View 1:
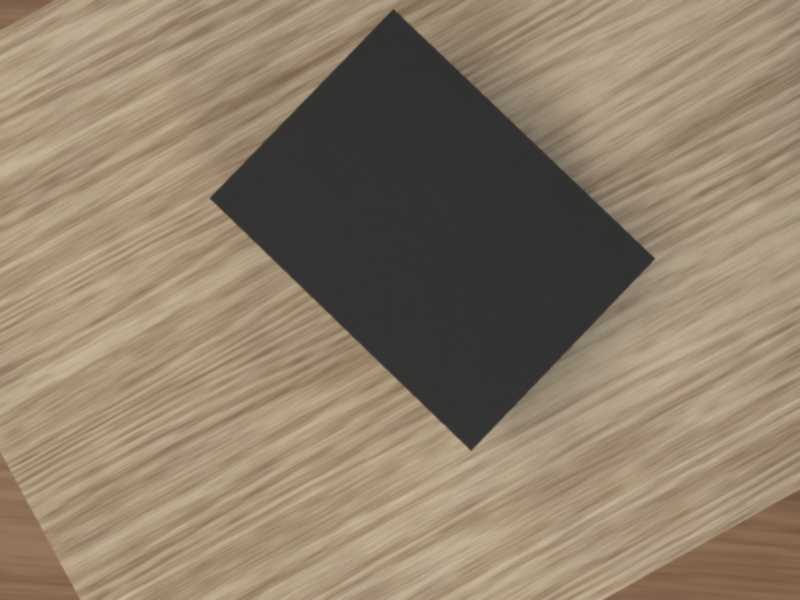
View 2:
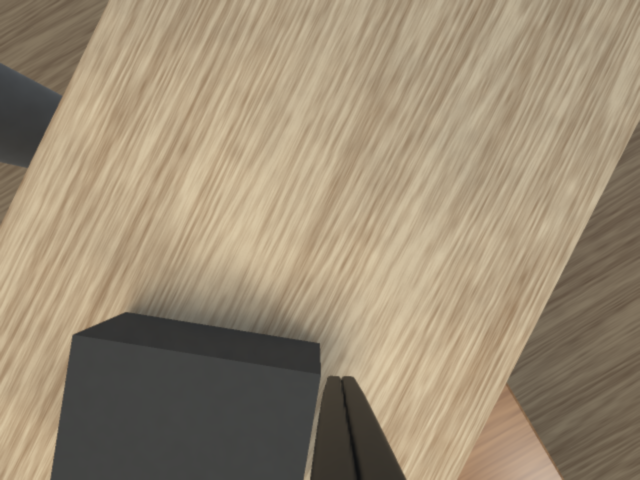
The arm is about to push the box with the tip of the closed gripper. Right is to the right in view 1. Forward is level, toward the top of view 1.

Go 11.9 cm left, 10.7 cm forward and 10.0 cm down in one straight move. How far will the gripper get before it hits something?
All the way
